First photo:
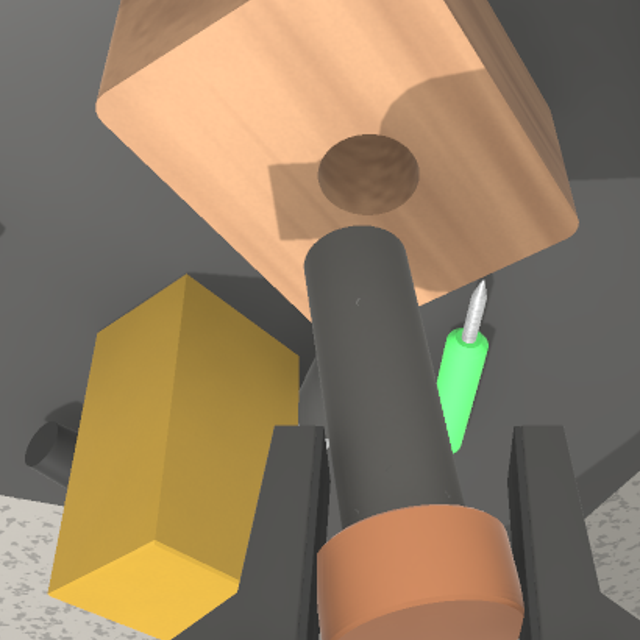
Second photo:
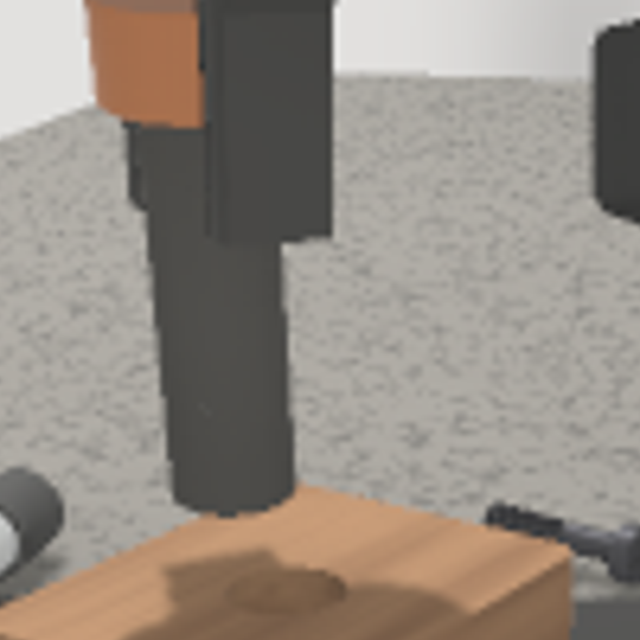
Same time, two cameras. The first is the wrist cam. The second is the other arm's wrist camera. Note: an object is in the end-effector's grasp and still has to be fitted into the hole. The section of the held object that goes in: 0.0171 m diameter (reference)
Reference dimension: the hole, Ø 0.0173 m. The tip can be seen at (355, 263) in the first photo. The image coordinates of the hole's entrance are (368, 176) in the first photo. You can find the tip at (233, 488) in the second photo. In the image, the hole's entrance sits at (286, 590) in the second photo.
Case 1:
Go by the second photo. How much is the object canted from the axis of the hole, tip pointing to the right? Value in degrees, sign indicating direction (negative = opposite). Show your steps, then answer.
Tip at (233, 488)
50 mm back along its center line: (205, 122)
If it were straight, that would be at (210, 110)
The difference has a component of 5.3 px to the left
At about 8.1 px/mm, that's 5.3 / 8.1 = 0.7 mm
Its back end leans asin(0.7 / 50) = 1° that way, so its tip points to the right
Answer: 1
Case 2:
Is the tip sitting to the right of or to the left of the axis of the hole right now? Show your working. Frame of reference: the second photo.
Tip at (233, 488), hole at (286, 590)
Gap along the axis ≈ 15.1 mm
Pushed straight in, it lands at (240, 590)
Its miss has a component of 45.7 px to the left
Scale that way ≈ 7.18 px/mm
Offset = 45.7 / 7.18 = 6.4 mm
Answer: Left
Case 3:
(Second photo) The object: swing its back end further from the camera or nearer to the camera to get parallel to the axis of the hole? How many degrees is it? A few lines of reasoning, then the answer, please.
If it were straight, the object would be seen about 70° from end-on
It's seen about 64° from end-on
Its back end leans 70 - 64 = 6° nearer to the camera, so its tip points further from the camera
Answer: Further, 6 degrees
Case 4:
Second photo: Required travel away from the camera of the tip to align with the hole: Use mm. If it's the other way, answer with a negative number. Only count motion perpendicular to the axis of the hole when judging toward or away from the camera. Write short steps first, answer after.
The second photo: tip at (233, 488), hole at (286, 590)
The first photo: tip at (355, 263), hole at (368, 176)
Let g be the gap along the axis, d the offset away from the second photo's camera, and s the offset to the right in the second photo
s ≈ -6.4 mm
In the second photo it looks 14.3 mm out along the axis: 0.92 g + 0.38 d = 14.3
In the first photo it looks -3.0 mm across the axis (right is positive): -0.95 d + 0.33 s = -3.0
Solving: g = 15.2 mm, d = 0.9 mm
Answer: -0.9
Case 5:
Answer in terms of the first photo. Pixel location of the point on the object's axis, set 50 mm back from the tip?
(406, 530)
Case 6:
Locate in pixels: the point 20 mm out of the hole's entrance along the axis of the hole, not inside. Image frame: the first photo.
(373, 257)
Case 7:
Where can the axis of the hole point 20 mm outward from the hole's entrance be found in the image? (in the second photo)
(279, 453)
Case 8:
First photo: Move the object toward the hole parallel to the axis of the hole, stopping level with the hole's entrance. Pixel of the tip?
(353, 203)
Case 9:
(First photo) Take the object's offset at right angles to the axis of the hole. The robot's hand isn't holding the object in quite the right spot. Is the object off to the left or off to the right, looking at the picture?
It's off to the left.
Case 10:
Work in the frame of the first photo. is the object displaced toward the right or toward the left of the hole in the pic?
toward the left
